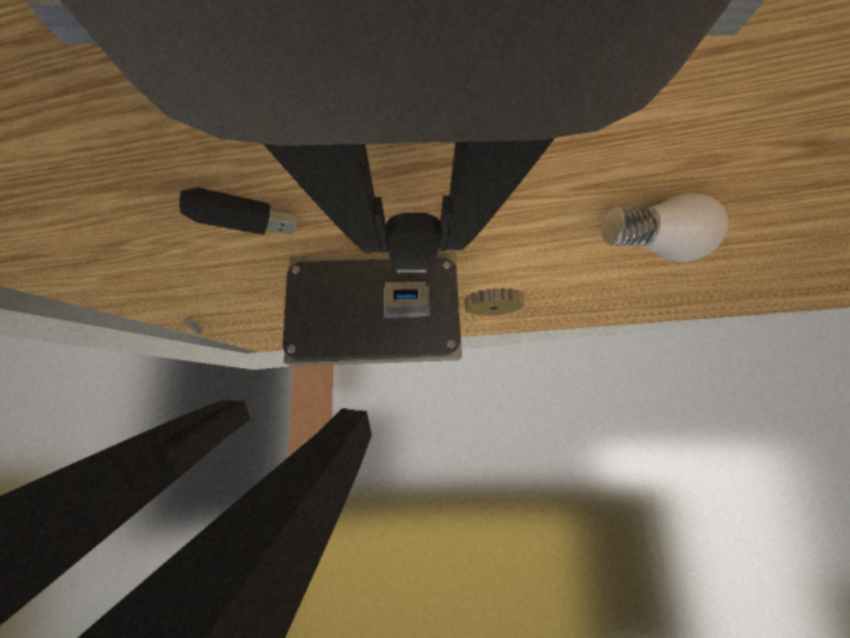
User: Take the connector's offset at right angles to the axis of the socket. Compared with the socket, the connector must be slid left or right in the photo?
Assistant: Left
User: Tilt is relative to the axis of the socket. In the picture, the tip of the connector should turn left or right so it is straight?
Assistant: right
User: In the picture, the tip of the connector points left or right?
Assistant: left
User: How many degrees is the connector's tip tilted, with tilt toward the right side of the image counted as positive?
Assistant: -2°
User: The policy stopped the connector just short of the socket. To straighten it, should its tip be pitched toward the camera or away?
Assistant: Its tip should be pitched toward the camera.
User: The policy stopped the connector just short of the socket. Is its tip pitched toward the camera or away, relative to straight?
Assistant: Its tip is pitched away from the camera.
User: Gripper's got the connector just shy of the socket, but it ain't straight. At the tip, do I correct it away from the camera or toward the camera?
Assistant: Toward
